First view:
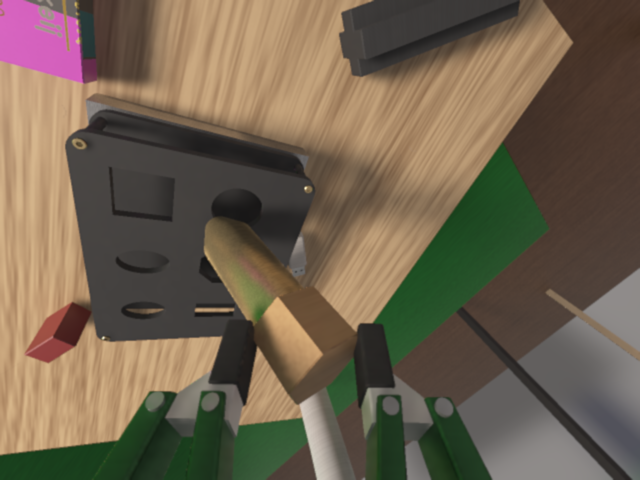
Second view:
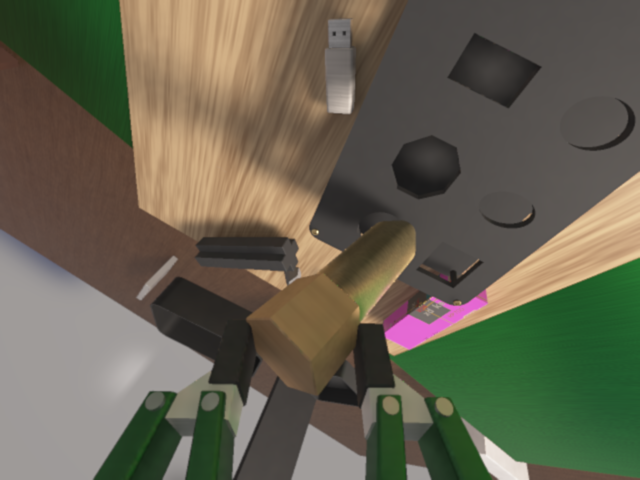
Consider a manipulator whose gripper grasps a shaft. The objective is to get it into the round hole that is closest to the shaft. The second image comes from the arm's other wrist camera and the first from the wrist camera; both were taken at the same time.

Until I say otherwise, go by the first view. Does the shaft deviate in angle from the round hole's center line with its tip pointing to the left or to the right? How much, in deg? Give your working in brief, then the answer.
Tip at (217, 227)
50 mm back along its center line: (260, 283)
If it were straight, that would be at (218, 295)
The difference has a component of 43.1 px to the right
At about 2.32 px/mm, that's 43.1 / 2.32 = 18.6 mm
Its back end leans asin(18.6 / 50) = 22° that way, so its tip points to the left
Answer: 22 degrees left

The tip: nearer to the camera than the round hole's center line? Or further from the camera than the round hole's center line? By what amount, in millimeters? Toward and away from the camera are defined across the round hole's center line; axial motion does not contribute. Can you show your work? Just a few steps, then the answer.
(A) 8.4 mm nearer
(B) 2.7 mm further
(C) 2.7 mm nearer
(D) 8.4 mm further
The first view: tip at (217, 227), round hole at (237, 210)
The second view: tip at (403, 231), round hole at (380, 232)
Let g be the gap along the axis, d the offset away from the first view's camera, and s the offset to the right in the first view
s ≈ -11.3 mm
In the first view it looks 8.6 mm out along the axis: 0.55 g + 0.83 d + 0.05 s = 8.6
In the second view it looks -3.1 mm out along the axis: 0.57 g - 0.81 d - 0.12 s = -3.1
Solving: g = 4.1 mm, d = 8.4 mm
Answer: D
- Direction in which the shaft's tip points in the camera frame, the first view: [-0.61, -0.55, 0.57]
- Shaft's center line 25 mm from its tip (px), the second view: (383, 251)
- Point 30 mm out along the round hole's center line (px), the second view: (374, 264)
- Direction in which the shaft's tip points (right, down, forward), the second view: [0.62, -0.44, 0.65]
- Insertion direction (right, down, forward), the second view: [0.28, -0.58, 0.76]
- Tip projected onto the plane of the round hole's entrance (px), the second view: (403, 227)
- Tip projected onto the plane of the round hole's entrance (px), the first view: (217, 222)

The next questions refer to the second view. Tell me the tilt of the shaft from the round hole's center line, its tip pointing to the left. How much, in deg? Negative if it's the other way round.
-22
